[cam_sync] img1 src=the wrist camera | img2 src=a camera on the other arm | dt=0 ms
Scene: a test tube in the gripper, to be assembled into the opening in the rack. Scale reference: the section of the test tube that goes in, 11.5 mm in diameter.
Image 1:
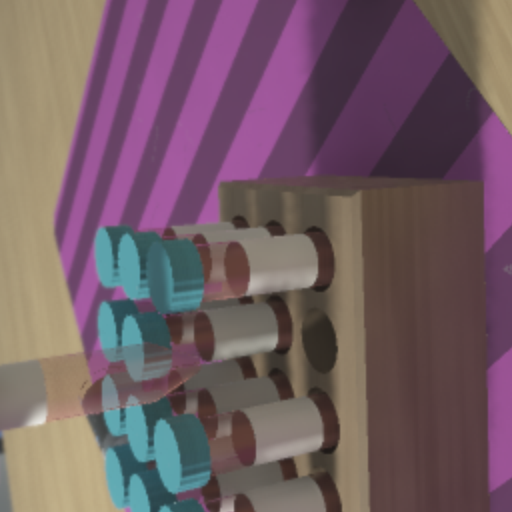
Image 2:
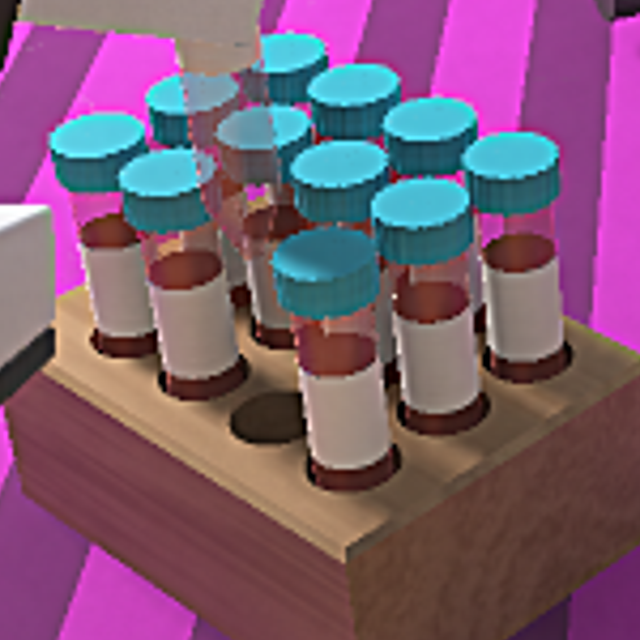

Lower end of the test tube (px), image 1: (198, 363)
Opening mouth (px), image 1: (318, 340)
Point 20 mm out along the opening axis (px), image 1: (237, 354)
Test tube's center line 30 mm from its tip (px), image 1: (50, 389)
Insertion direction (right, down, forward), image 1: [0.89, -0.06, 0.45]
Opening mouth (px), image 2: (276, 417)
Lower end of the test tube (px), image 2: (252, 254)
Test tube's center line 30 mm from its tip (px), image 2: (222, 70)
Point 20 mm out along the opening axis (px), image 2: (258, 307)
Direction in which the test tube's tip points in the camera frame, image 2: [0.02, 0.84, 0.54]
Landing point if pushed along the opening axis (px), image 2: (277, 413)
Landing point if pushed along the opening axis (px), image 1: (317, 343)
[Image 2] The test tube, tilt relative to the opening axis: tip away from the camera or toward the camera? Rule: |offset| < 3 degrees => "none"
none
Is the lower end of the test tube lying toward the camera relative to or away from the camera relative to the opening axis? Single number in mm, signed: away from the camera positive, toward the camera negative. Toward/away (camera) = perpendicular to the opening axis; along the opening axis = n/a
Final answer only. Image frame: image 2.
1.1
